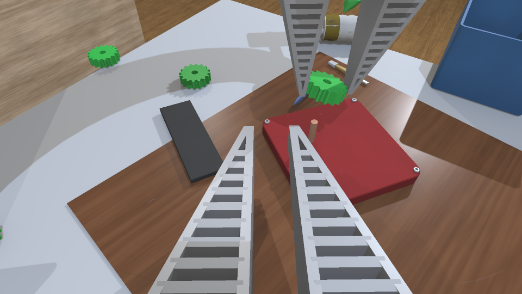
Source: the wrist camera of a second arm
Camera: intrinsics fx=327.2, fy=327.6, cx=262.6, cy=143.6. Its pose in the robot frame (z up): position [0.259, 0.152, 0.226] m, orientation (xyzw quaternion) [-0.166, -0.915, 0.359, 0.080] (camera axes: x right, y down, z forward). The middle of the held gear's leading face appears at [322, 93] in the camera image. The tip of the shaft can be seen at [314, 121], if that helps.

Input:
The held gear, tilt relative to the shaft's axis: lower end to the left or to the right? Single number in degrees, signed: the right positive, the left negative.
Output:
-11

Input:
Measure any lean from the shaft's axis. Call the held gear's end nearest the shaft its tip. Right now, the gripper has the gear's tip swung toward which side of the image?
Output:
Left

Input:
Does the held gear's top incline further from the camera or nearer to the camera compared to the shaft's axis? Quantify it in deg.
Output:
Further, 11 deg

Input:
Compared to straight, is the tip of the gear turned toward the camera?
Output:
Yes

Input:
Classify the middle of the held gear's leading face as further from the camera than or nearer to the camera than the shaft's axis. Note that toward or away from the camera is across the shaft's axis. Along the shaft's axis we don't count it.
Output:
Further

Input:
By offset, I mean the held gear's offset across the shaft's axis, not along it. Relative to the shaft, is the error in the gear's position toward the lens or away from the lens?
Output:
Away from the lens

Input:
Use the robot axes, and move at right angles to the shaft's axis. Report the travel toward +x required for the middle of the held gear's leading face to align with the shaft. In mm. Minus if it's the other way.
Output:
+4

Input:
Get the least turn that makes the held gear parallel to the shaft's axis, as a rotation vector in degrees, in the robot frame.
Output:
[-3, 15, 0]

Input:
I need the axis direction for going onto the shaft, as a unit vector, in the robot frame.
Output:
[0.00, 0.00, -1.00]

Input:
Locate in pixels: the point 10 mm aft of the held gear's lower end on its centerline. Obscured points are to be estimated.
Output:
[326, 82]

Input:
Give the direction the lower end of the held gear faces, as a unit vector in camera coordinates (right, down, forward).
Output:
[-0.25, 0.76, 0.60]

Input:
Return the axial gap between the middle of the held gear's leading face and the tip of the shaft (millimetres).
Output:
28 mm

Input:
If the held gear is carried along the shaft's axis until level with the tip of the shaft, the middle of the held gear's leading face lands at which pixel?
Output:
[317, 118]
